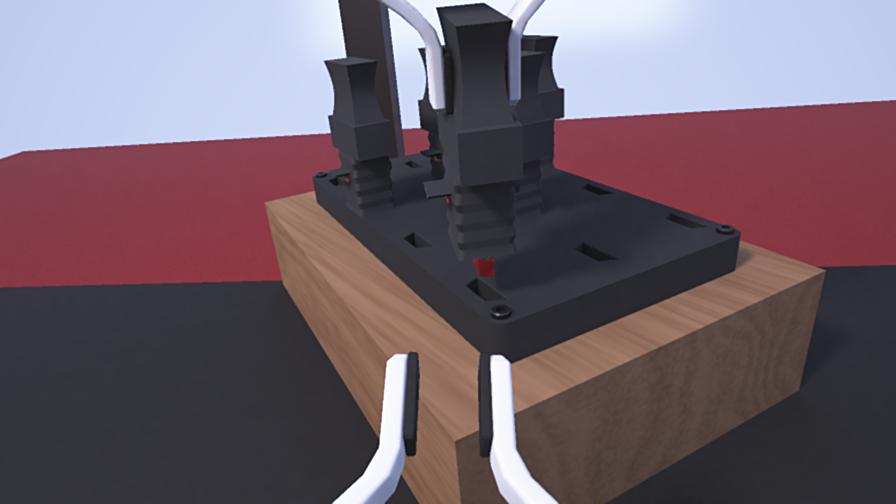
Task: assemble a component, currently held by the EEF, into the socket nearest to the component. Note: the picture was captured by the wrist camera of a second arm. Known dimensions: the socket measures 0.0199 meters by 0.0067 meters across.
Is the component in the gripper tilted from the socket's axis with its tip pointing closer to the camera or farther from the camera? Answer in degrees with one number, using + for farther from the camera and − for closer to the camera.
7
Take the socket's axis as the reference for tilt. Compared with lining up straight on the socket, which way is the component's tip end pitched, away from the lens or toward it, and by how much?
Away from the lens, 7°
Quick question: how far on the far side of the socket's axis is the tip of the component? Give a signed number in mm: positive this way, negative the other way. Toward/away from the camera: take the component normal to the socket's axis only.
0.0
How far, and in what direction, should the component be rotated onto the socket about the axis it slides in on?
19 degrees counterclockwise
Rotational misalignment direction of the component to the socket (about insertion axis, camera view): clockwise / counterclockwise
clockwise
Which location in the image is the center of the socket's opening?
[483, 289]
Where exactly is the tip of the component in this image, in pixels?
[482, 265]
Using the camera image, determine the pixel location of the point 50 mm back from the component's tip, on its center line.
[475, 125]
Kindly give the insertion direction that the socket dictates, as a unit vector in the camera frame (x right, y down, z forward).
[0.08, 0.90, 0.42]
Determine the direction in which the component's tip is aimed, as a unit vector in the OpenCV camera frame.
[0.07, 0.85, 0.52]
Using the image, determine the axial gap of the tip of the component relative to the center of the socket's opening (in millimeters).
9.5 mm
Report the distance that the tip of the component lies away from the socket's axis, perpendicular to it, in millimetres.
0.0 mm
